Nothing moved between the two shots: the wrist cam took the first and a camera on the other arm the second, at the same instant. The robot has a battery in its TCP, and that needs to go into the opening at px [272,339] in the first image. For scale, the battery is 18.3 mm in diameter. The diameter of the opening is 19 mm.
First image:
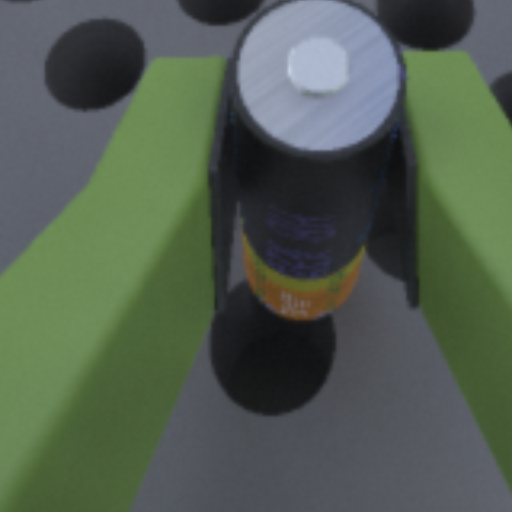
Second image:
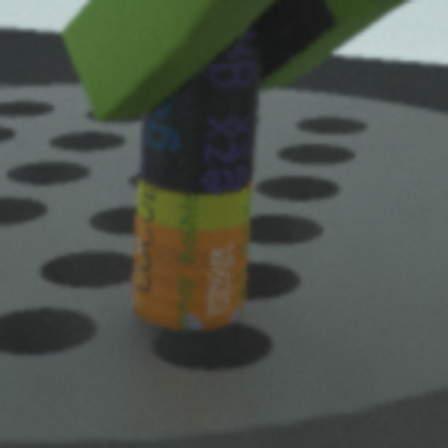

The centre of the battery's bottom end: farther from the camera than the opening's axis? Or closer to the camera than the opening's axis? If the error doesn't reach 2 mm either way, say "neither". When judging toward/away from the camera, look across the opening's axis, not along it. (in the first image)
farther
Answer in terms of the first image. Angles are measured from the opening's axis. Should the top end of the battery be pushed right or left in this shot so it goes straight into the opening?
Left.
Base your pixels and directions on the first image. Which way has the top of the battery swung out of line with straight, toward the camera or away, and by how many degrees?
Toward the camera, 3°
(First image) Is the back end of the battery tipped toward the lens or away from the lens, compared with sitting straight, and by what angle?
Toward the lens, 3°
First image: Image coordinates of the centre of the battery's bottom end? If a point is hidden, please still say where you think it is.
[302, 254]
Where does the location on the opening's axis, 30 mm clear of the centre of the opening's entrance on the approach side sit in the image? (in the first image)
[261, 274]
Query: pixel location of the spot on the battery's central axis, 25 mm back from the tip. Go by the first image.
[306, 201]
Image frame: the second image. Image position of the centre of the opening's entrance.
[212, 344]
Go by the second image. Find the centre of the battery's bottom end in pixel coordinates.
[187, 309]
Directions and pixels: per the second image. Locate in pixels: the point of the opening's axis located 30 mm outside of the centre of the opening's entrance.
[212, 158]
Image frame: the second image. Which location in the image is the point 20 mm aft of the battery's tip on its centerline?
[195, 192]
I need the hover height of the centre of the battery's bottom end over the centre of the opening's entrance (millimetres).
1
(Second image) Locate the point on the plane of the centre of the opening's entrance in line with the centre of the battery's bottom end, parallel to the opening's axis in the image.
[187, 315]
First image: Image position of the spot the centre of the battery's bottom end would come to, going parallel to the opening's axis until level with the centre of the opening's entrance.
[302, 257]
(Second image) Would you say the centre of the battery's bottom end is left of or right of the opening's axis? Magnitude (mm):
4 mm left
